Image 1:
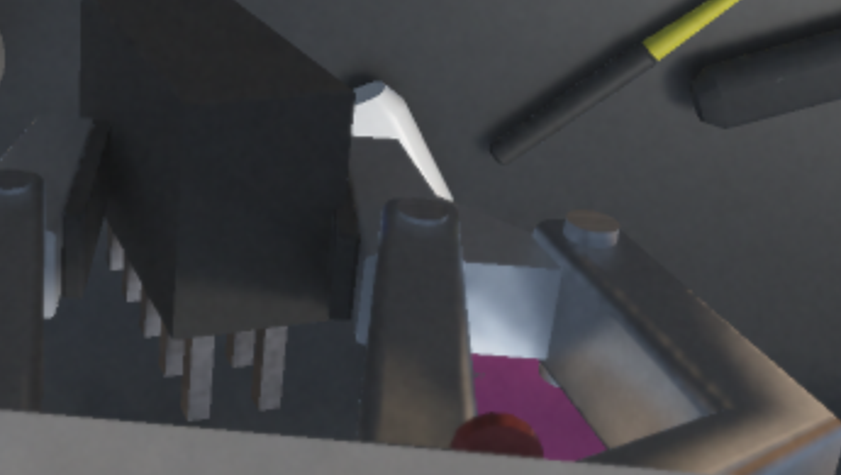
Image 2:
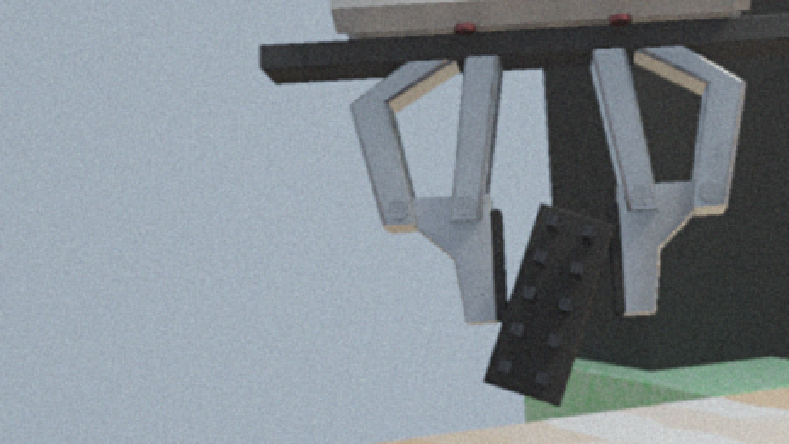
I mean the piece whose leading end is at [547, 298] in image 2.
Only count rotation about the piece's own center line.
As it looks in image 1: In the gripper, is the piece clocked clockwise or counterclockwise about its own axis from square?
counterclockwise
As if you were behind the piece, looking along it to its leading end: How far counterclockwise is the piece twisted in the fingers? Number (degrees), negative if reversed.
21
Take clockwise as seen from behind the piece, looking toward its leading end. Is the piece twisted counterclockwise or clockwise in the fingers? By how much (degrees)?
counterclockwise, 21°
